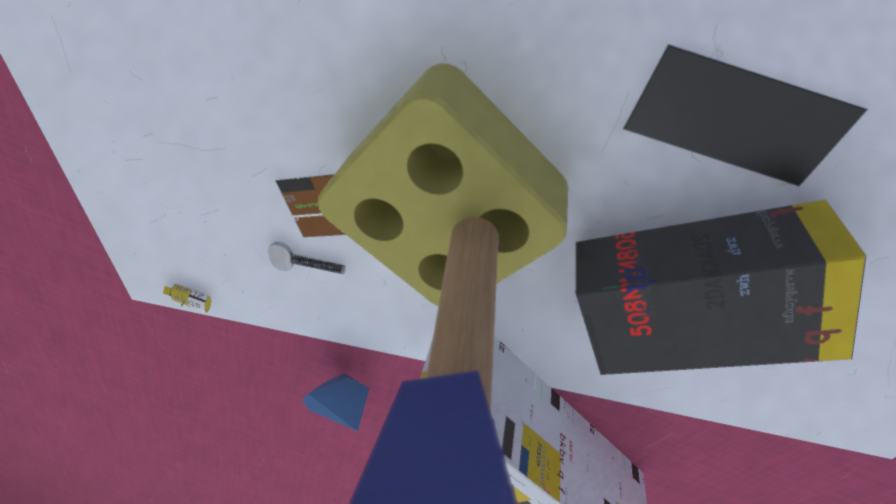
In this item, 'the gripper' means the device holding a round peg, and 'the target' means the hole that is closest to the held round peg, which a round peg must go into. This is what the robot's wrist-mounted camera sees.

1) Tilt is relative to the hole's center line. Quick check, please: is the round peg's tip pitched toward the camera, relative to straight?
No

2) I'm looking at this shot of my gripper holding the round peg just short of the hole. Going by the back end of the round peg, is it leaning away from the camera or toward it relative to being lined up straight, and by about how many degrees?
Toward the camera, 2°

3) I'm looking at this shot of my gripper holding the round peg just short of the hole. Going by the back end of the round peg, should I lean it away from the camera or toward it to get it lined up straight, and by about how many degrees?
Away from the camera, 2°

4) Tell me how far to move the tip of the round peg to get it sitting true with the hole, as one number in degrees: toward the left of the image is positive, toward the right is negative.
-5°

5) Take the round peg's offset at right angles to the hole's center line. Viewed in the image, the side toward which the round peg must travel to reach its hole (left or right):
Right

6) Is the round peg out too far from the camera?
Yes
